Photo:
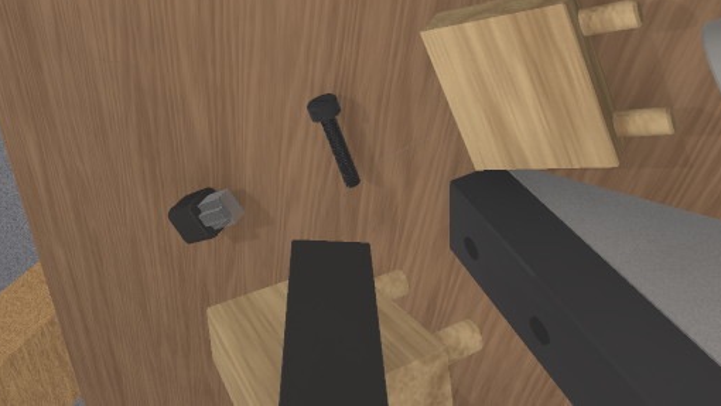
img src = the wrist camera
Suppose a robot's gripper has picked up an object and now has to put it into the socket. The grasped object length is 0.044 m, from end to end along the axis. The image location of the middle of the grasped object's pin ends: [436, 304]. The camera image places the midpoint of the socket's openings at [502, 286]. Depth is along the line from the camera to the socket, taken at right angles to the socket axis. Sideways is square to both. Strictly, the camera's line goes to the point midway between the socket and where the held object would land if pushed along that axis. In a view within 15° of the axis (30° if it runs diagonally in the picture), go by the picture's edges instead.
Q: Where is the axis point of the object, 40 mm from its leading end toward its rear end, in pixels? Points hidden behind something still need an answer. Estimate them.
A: [256, 379]
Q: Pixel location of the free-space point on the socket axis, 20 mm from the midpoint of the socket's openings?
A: [426, 321]
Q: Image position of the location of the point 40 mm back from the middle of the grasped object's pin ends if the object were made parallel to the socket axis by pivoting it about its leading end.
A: [253, 386]
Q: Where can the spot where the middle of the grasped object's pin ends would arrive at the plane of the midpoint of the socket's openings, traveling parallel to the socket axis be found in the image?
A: [509, 271]
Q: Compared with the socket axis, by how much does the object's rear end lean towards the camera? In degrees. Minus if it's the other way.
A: 10
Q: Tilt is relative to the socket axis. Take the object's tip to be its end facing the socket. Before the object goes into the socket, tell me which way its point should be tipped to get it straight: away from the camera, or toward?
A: Toward
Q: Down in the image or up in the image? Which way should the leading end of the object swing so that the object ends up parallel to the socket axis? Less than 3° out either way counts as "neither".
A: neither
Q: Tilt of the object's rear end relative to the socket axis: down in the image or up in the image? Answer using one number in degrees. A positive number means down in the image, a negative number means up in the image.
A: -1
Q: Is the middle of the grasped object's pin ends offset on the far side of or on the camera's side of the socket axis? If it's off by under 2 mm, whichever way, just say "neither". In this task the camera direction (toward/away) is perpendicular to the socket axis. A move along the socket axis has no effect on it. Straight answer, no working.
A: camera's side
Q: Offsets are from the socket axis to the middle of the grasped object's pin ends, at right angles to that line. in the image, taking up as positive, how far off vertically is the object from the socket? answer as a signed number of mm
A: +2.0 mm
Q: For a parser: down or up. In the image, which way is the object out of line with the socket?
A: up
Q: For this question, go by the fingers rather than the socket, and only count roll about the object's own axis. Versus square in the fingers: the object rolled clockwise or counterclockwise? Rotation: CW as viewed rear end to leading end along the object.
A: counterclockwise
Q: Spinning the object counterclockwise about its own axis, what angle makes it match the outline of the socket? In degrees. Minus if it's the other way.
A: -21
